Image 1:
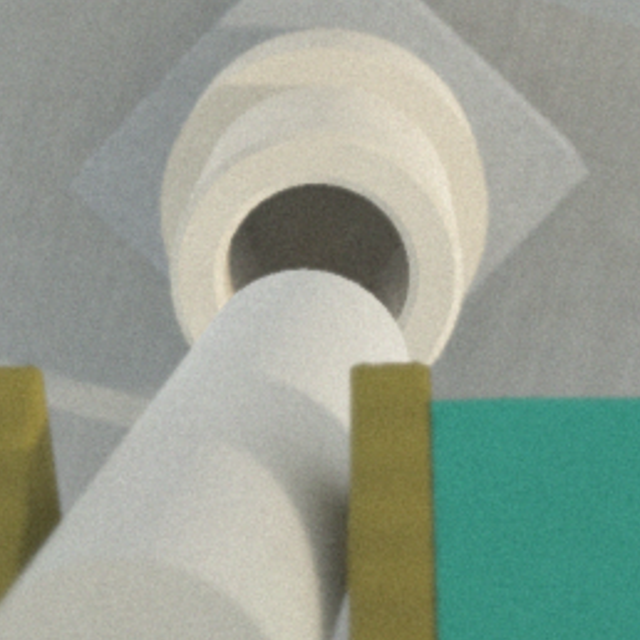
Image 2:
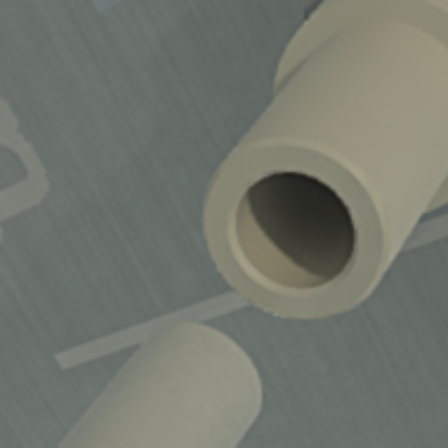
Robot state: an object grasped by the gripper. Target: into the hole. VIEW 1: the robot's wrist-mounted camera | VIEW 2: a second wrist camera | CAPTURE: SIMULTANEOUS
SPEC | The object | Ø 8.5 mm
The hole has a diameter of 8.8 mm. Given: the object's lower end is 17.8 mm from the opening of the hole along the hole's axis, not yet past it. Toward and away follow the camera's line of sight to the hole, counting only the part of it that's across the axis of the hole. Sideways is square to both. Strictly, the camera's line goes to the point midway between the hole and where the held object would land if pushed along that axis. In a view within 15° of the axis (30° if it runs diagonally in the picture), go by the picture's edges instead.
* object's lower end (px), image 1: (304, 373)
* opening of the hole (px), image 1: (316, 277)
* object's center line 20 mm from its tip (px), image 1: (239, 501)
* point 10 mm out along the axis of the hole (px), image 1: (311, 318)
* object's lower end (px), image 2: (199, 380)
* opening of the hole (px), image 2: (291, 235)
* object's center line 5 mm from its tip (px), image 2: (164, 426)
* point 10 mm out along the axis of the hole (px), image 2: (238, 307)
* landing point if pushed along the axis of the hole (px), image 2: (297, 244)
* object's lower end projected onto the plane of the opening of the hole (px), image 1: (314, 292)
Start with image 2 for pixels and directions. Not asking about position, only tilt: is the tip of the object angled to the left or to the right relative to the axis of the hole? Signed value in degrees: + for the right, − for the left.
1.3
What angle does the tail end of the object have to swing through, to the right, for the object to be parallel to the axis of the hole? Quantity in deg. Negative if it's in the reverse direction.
1.3
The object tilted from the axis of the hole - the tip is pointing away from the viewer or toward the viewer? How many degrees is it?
toward, 4.5°
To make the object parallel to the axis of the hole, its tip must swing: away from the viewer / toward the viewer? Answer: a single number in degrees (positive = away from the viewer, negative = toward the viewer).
4.5
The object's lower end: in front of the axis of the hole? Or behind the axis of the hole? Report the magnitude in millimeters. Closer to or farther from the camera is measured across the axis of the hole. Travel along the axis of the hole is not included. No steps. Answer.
behind, 0.3 mm
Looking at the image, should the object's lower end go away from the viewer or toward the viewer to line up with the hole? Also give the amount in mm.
toward, 0.3 mm
